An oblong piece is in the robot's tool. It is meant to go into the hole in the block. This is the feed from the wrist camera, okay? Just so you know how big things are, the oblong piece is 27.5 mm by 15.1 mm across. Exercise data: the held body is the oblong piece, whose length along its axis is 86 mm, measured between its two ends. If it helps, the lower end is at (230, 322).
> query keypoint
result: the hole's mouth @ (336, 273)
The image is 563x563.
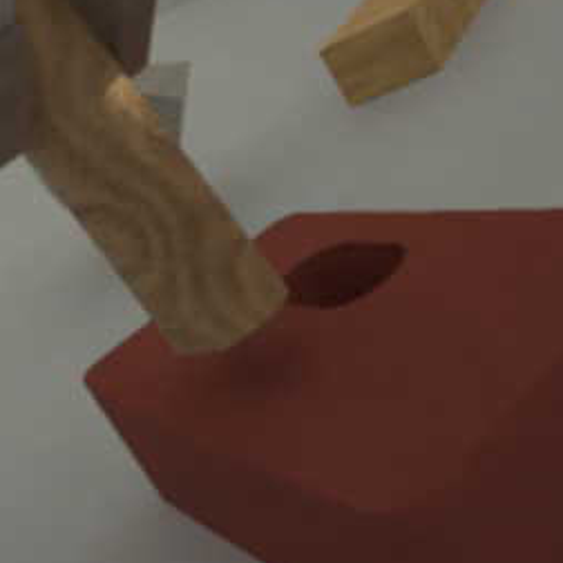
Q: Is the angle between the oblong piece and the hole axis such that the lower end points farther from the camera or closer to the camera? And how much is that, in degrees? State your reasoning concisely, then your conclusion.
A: If it were straight, the oblong piece would be seen about 70° from end-on
It's seen about 78° from end-on
Its tail end leans 78 - 70 = 8° farther from the camera, so its lower end points closer to the camera
So: closer, 8 deg
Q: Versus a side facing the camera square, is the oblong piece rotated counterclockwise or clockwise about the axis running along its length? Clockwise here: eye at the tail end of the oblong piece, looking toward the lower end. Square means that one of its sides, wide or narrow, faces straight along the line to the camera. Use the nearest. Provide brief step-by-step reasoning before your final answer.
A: Across its lower end, its midline runs from (193, 354) to (265, 291)
Square to the camera, that would run from (190, 352) to (270, 292)
So it's rolled about 18° counterclockwise
So: counterclockwise
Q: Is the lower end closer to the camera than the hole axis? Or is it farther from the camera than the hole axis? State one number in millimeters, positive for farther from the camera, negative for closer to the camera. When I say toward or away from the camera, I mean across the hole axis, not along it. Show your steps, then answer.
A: Lower end at (230, 322), hole at (336, 273)
Gap along the axis ≈ 8.4 mm
Pushed straight in, it lands at (257, 365)
Its miss has a component of 36.7 px closer to the camera
Scale that way ≈ 2.33 px/mm
Offset = 36.7 / 2.33 = 15.8 mm
So: -15.8
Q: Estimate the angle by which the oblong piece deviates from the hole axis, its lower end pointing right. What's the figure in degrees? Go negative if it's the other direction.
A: 5
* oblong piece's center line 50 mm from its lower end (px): (30, 58)
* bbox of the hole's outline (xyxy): [272, 241, 405, 308]
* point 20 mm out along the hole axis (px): (278, 174)
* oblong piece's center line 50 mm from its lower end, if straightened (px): (52, 41)
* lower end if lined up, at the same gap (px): (312, 232)
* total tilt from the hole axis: 9 deg
